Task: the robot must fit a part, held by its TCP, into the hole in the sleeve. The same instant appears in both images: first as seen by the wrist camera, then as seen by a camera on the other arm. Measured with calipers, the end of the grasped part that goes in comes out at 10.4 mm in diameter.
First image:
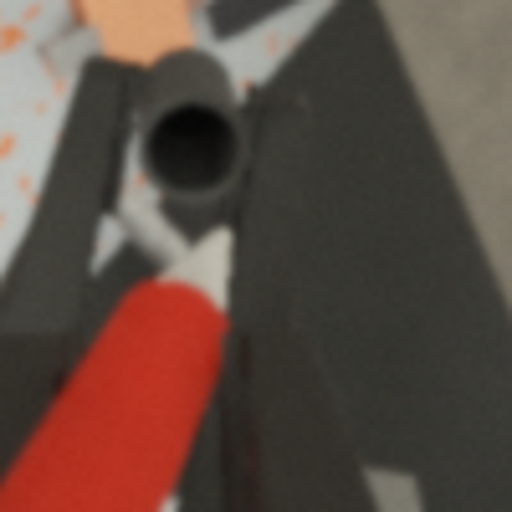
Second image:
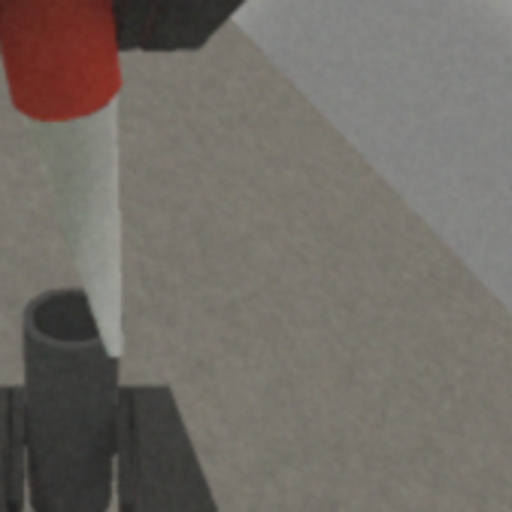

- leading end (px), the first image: (221, 236)
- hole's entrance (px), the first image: (192, 148)
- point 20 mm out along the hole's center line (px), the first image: (196, 185)
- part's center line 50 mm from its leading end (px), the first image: (148, 376)
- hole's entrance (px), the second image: (72, 316)
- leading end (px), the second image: (114, 351)
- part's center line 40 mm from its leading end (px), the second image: (62, 69)
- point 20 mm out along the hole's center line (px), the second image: (73, 195)
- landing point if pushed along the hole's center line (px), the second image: (114, 362)
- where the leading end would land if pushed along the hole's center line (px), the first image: (221, 232)
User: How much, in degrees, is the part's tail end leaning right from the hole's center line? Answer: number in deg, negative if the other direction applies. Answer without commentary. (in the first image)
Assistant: -10
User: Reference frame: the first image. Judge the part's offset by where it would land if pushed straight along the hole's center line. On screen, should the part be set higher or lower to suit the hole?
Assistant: higher
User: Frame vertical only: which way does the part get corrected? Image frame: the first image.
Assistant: Toward the top
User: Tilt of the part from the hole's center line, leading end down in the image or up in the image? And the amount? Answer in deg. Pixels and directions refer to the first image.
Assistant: 0°
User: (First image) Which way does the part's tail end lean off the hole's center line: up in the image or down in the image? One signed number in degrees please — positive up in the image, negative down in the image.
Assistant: 0
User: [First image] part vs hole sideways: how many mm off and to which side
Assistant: 3.8 mm, right
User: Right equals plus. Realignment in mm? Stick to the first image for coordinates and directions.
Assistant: -3.8 mm
